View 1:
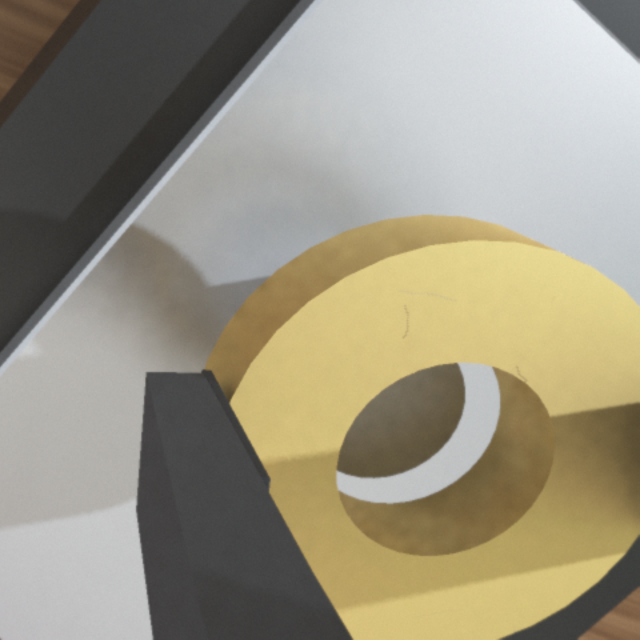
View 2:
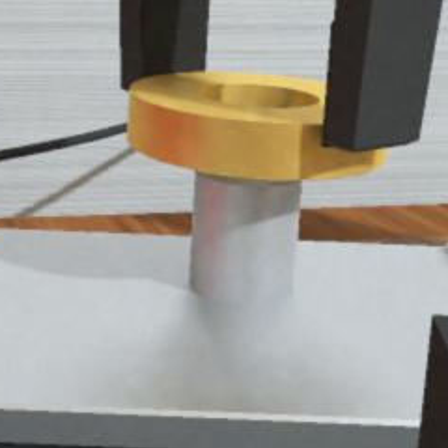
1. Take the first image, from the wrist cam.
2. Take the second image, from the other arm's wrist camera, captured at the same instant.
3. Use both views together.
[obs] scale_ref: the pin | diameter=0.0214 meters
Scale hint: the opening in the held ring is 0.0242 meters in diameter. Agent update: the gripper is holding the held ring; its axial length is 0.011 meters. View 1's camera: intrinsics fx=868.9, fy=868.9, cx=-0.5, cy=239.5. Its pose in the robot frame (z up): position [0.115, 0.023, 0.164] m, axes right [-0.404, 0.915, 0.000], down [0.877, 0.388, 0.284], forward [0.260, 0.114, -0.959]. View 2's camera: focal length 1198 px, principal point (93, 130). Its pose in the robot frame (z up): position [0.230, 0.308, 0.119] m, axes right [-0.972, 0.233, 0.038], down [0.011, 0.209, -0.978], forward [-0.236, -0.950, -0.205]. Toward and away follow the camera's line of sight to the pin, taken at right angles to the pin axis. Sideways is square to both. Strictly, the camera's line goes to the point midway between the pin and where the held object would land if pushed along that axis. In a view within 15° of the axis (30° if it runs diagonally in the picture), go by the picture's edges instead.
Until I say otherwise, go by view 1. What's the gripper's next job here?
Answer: It's lined up and straight, so slide it straight on.
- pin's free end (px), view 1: (381, 405)
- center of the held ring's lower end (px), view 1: (401, 417)
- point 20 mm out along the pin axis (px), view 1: (460, 492)
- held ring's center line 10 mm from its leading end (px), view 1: (442, 460)
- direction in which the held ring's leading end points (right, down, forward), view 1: [-0.02, -0.28, 0.96]
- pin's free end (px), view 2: (248, 173)
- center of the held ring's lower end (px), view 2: (254, 146)
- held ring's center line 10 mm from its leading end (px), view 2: (258, 98)
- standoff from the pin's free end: 5.3 mm
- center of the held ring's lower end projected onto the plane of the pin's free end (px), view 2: (252, 172)
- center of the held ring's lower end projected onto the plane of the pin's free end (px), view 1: (382, 397)
